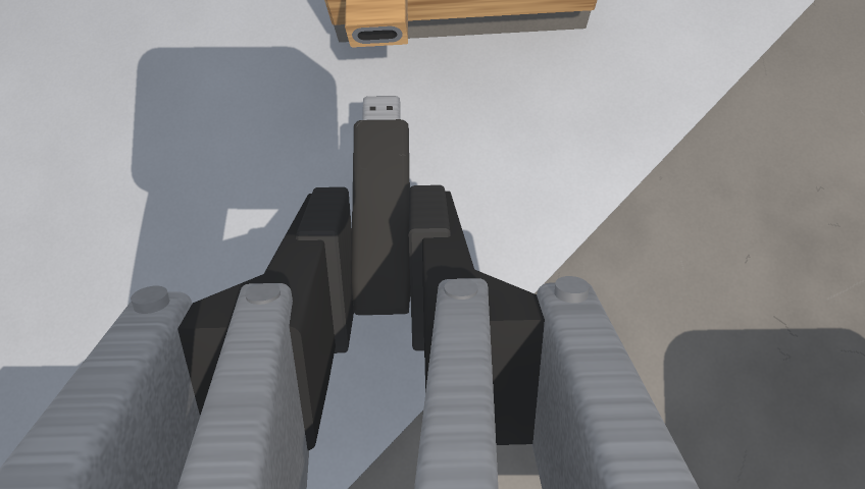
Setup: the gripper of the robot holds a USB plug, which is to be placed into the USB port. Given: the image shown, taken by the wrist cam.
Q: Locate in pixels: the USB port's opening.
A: [377, 35]

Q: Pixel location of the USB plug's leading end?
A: [381, 98]

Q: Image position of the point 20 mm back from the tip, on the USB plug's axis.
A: [381, 179]

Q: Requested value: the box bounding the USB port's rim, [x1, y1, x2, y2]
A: [357, 29, 397, 40]

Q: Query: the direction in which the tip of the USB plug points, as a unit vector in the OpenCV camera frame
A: [-0.03, -0.94, 0.33]

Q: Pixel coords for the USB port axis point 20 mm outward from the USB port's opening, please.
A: [377, 113]

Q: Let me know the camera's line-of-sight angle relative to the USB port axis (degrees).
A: 51°

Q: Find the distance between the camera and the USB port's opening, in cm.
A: 14.1 cm

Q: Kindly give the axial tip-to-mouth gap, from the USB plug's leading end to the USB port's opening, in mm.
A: 12.9 mm

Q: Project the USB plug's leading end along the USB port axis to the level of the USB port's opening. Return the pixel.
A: [381, 50]

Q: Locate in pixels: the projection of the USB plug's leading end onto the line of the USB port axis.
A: [377, 84]

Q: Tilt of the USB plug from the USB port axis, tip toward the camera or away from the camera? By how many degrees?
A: 0°

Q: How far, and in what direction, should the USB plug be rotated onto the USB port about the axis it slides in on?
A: 4 degrees counterclockwise

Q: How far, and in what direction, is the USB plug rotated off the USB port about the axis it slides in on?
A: 4 degrees clockwise

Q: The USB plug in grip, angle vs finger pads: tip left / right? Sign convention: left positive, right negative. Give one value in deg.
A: 0

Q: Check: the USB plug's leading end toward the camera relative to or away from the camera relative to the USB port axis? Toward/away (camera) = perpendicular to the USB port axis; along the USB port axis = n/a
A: Away

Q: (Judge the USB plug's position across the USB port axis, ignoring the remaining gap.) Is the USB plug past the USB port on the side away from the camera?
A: Yes
